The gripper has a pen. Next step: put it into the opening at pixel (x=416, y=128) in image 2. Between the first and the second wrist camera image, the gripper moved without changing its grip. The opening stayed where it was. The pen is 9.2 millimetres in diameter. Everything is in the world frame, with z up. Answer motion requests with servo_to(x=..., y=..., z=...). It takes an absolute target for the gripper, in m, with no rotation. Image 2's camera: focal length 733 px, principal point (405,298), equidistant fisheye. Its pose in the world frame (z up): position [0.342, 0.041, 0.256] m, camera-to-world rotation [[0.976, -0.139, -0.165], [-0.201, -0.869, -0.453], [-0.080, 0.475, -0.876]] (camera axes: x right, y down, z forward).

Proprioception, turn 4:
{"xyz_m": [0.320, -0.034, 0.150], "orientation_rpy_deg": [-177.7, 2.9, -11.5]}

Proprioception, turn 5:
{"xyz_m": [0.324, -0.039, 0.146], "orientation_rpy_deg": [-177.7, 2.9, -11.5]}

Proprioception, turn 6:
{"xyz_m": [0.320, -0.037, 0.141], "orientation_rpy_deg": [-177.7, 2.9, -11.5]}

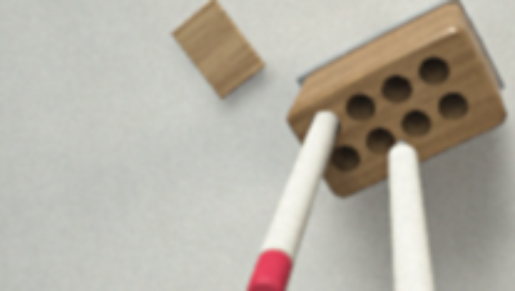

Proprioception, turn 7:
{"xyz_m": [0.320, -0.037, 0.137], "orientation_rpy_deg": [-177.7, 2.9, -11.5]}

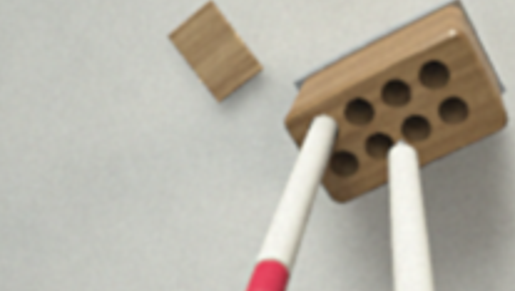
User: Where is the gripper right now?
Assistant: [0.320, -0.037, 0.137]

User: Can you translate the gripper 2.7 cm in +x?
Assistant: servo_to(x=0.347, y=-0.037, z=0.137)

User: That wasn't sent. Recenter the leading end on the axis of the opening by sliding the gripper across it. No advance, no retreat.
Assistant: servo_to(x=0.325, y=-0.037, z=0.137)
